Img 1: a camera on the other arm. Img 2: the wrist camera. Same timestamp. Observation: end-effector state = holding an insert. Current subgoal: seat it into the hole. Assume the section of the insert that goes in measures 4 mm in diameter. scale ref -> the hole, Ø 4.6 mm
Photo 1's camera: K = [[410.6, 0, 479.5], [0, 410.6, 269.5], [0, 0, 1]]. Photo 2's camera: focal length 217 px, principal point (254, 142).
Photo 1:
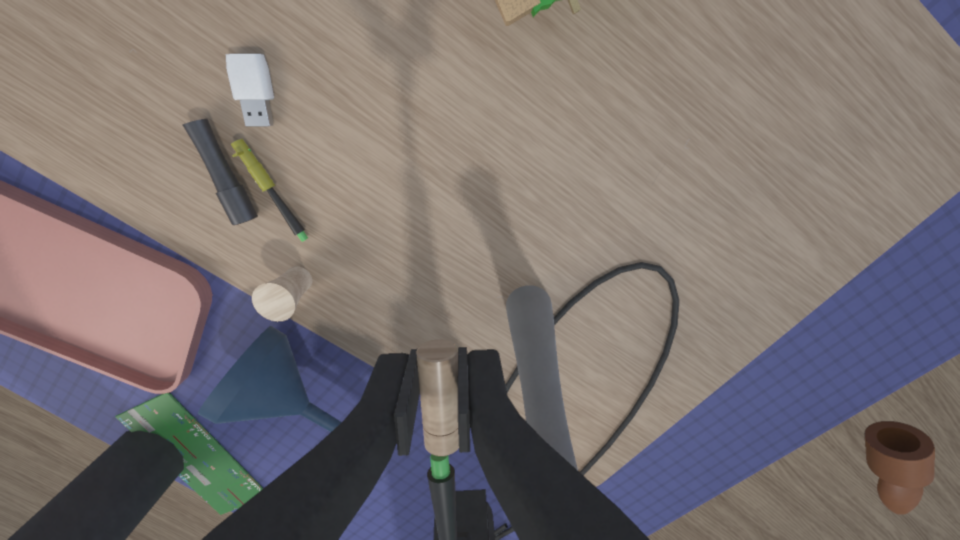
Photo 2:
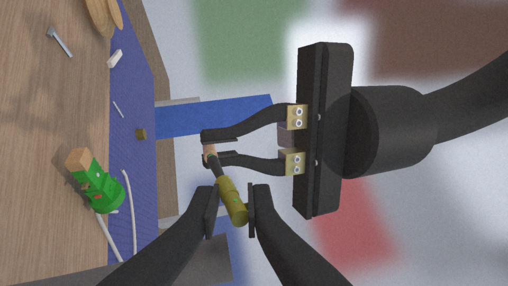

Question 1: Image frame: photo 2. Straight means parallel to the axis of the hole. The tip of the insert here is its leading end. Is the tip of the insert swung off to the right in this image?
No.

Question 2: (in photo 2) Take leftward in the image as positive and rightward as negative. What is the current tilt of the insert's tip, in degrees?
5°

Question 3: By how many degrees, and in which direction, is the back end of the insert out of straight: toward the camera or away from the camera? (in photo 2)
3°, away from the camera

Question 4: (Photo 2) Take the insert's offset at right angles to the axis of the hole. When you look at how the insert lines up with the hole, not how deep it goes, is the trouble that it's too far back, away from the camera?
No

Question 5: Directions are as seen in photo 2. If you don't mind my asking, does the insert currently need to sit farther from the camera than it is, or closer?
farther

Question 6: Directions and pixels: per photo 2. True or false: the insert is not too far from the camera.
True
